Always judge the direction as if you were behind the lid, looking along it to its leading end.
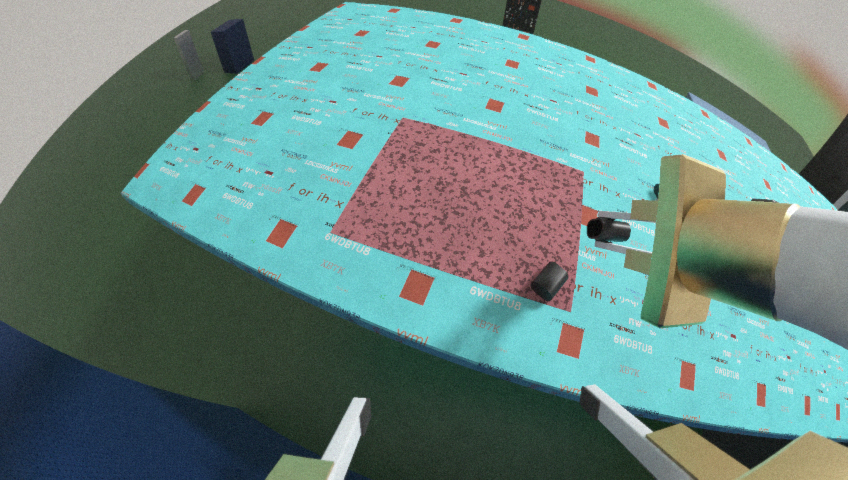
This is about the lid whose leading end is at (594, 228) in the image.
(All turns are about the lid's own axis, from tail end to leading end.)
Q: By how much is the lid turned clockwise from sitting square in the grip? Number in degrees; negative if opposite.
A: 10
